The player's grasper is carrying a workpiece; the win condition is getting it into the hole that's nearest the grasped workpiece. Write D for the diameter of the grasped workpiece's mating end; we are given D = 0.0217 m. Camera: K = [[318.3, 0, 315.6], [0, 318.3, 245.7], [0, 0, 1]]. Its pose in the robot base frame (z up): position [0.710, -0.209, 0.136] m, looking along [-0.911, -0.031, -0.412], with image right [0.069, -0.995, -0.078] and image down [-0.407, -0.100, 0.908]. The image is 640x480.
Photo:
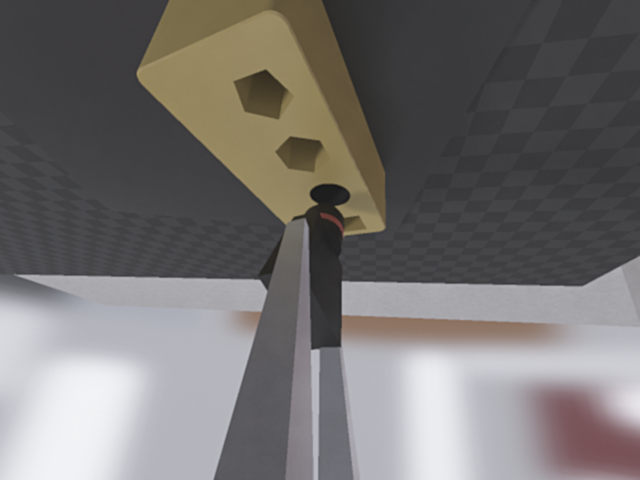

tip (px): (325, 213)
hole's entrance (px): (329, 195)
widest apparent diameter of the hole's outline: 41 px
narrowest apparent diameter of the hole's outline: 23 px
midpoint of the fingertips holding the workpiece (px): (314, 266)
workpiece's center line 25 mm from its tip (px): (319, 242)
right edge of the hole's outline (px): (350, 196)
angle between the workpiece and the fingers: 9°
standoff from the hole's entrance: 8.8 mm
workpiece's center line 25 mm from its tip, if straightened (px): (322, 256)
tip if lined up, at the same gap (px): (328, 209)
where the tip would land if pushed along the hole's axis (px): (326, 199)
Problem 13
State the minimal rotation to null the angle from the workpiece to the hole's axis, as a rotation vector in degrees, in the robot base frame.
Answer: [6, -25, 0]
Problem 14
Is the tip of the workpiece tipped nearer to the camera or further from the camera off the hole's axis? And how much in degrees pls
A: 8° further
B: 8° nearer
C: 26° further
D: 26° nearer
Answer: C
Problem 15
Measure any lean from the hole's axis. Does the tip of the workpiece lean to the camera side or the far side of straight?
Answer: It leans to the far side, by 26°.
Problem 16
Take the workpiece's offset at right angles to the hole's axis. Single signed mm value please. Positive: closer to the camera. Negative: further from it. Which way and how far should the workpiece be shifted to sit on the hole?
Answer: 3.6
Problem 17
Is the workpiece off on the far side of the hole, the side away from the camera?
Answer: Yes
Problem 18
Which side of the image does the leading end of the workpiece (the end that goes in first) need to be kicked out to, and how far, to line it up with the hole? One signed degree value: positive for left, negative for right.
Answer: 5°
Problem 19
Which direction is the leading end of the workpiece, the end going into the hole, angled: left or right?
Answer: right
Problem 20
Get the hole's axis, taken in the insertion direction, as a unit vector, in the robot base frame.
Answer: [0.00, 0.00, -1.00]
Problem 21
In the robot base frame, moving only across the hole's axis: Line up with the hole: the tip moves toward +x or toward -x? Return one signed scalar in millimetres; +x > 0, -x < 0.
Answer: +3.7
